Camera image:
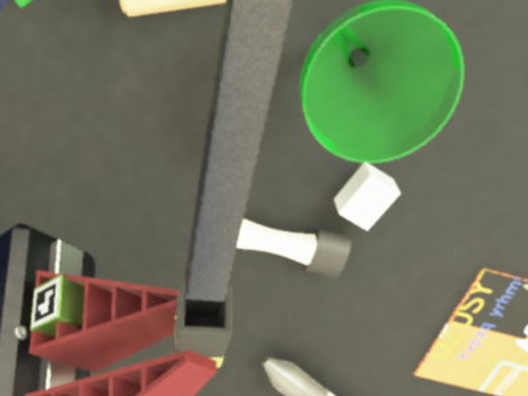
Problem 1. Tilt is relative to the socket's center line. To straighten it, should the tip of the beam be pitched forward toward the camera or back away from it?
The tip should be pitched back away from the camera.
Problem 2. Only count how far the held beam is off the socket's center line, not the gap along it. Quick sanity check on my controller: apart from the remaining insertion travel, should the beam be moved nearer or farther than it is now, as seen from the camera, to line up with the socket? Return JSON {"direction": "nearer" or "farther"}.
{"direction": "nearer"}
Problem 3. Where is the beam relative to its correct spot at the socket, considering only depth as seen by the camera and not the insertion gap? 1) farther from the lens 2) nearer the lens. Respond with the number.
1
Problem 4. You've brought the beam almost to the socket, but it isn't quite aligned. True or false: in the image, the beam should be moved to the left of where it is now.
False
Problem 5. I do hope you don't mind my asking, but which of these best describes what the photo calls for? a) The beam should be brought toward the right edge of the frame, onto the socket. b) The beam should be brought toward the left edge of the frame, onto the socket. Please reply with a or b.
a
